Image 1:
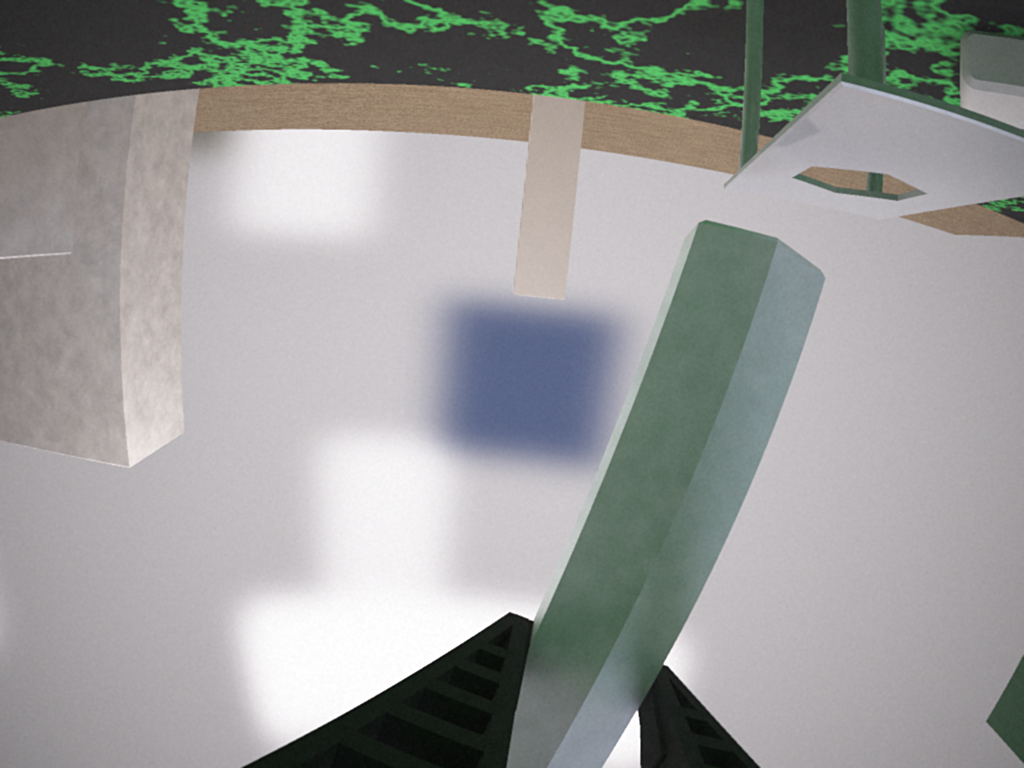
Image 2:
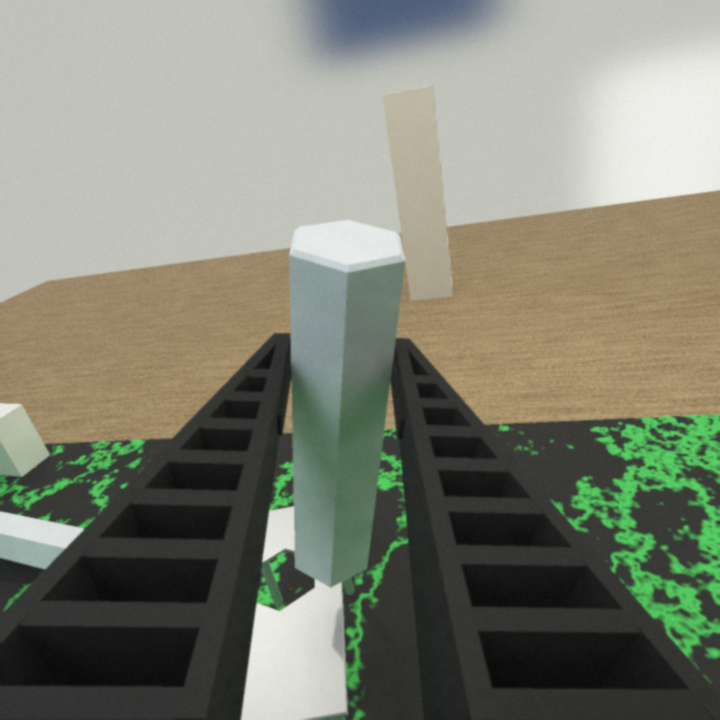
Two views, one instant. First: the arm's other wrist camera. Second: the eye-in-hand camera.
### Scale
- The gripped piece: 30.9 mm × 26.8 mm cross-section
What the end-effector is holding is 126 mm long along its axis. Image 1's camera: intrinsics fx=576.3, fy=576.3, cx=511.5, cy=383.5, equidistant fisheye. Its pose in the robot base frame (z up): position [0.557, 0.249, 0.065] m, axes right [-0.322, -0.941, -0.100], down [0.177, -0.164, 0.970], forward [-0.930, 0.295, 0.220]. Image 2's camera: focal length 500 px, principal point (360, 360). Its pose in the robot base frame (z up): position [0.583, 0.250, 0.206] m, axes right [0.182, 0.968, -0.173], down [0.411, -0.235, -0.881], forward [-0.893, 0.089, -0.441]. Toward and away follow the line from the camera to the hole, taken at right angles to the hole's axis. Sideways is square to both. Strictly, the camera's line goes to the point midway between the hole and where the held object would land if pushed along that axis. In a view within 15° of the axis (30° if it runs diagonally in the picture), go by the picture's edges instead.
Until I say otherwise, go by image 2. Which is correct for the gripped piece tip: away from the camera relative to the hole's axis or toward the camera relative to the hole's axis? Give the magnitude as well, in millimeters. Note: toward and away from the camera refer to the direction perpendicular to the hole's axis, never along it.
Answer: 16 mm toward

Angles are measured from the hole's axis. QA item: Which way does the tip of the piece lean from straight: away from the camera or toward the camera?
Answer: The tip leans 13° away from the camera.

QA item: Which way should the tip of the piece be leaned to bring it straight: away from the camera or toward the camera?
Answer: The tip should be leaned 13° toward the camera.

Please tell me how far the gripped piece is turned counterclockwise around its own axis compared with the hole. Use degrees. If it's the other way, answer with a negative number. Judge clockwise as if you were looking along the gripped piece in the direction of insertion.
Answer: -3

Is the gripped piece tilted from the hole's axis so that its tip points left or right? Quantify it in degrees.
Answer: 10° left

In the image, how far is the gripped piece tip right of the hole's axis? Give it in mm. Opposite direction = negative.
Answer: 21

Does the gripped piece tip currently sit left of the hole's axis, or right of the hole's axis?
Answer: Right
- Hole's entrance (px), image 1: (858, 184)
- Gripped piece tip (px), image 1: (754, 250)
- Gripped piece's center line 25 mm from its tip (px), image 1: (713, 368)
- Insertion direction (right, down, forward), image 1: [0.10, -0.97, -0.22]
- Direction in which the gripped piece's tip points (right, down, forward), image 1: [0.35, -0.93, -0.10]
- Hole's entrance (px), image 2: (282, 577)
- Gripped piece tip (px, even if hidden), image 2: (331, 551)
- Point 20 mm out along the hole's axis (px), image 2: (270, 543)
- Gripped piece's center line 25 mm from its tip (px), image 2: (333, 510)
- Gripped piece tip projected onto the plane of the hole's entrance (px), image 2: (341, 586)
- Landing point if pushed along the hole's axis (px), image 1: (763, 155)

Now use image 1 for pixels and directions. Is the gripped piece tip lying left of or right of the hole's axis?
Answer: Left
